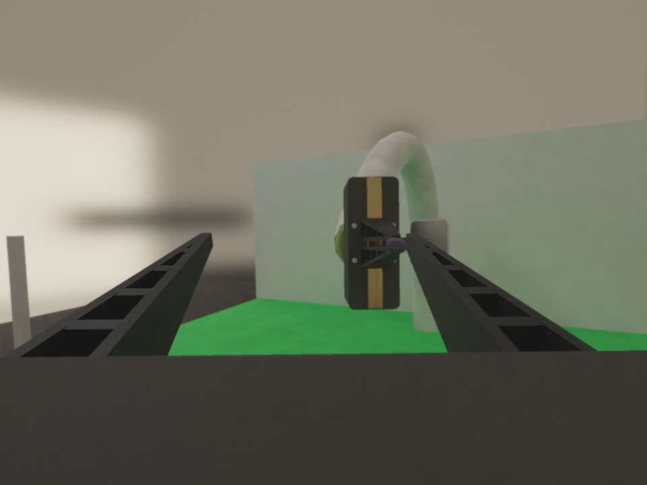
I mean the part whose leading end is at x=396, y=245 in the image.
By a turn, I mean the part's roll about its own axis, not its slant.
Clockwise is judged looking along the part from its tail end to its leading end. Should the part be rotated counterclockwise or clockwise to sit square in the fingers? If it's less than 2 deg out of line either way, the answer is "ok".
Clockwise
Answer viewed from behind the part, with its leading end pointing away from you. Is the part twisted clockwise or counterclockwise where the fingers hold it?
Counterclockwise
